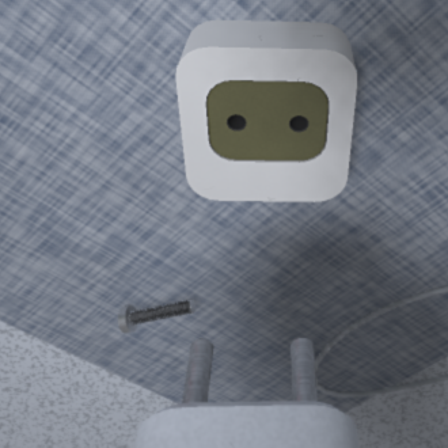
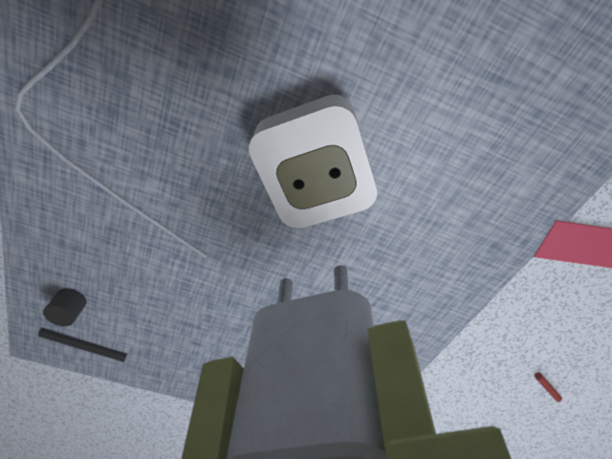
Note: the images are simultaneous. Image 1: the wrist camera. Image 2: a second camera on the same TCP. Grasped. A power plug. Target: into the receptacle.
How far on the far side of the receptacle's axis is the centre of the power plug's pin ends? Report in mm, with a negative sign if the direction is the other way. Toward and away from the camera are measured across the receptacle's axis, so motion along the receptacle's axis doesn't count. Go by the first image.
+1.8
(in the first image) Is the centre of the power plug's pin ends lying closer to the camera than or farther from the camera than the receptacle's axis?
farther
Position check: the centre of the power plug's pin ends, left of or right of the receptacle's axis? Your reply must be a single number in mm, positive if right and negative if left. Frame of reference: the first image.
-0.4
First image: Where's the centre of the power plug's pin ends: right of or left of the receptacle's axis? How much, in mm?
left, 0.4 mm
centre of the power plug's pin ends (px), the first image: [252, 343]
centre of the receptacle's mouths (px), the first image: [267, 123]
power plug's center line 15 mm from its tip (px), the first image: [249, 421]
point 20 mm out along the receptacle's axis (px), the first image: [265, 163]
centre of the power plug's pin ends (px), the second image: [313, 275]
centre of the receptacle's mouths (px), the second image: [316, 178]
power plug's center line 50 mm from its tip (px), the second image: [306, 429]
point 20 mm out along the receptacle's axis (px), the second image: [315, 198]
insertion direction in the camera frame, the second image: [0.04, -0.56, 0.83]
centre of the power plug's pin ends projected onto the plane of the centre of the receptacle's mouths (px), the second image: [316, 175]
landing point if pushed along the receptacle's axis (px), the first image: [266, 128]
